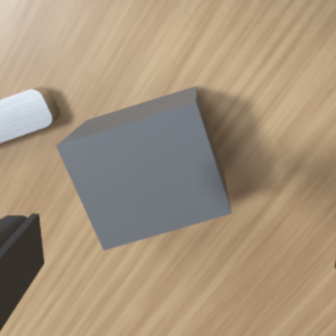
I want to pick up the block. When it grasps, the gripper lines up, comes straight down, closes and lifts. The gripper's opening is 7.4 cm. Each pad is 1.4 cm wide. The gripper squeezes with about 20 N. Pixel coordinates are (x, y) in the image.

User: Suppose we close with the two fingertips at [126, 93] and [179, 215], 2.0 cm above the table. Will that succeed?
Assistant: Yes
